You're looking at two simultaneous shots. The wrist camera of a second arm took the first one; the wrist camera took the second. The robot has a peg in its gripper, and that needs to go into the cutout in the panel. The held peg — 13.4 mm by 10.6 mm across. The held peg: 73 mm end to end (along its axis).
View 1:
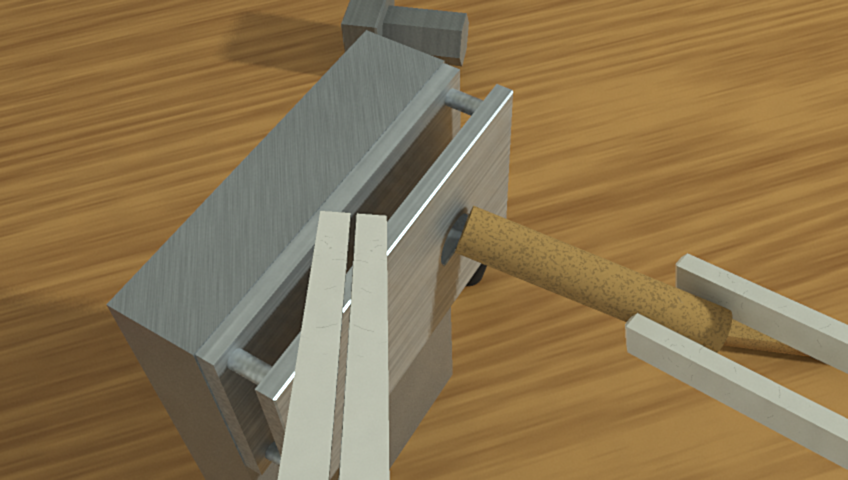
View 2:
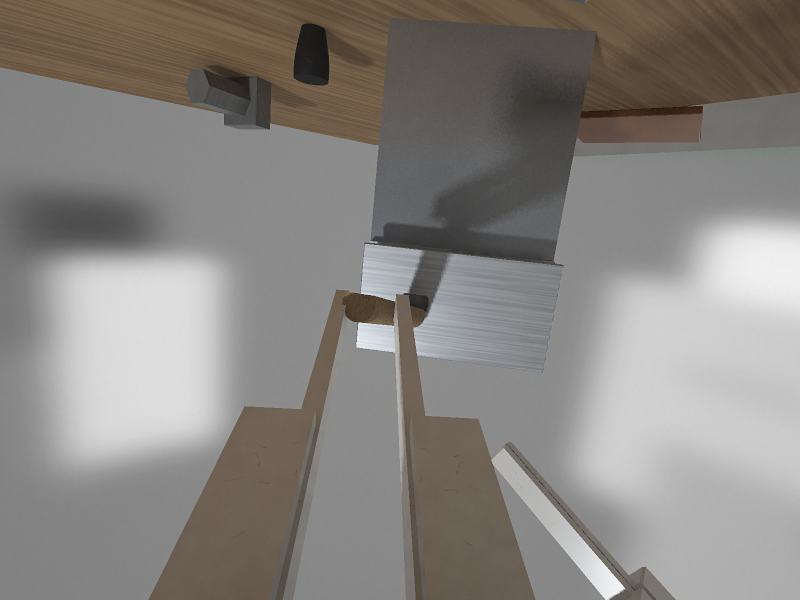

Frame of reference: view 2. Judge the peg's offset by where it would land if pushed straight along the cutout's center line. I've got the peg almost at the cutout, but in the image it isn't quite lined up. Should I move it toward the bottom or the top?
top
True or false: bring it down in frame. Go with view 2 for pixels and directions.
False
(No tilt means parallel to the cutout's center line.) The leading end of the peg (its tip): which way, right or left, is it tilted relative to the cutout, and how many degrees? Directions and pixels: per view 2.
Right, 12°
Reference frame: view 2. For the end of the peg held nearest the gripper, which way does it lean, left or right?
left
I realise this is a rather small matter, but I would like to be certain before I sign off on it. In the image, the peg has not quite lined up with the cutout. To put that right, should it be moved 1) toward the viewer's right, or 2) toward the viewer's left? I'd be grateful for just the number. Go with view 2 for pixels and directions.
1
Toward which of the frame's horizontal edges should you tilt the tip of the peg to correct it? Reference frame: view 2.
Toward the top edge
